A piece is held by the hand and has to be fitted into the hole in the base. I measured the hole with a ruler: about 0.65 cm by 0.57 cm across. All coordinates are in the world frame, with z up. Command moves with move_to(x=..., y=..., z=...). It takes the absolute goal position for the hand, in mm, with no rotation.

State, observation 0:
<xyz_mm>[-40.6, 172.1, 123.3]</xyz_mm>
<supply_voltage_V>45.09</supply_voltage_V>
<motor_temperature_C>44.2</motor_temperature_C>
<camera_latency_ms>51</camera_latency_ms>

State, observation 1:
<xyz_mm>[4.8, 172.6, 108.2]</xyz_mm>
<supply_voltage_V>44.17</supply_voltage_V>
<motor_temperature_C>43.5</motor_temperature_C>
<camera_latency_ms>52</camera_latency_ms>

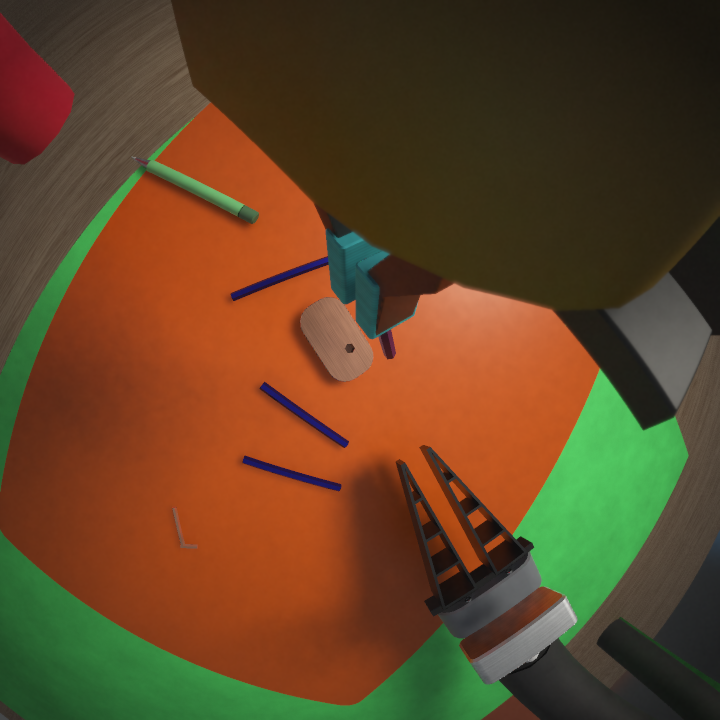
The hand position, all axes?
[4.8, 172.6, 108.2]
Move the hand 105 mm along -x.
move_to(x=-100.2, y=172.6, z=108.2)
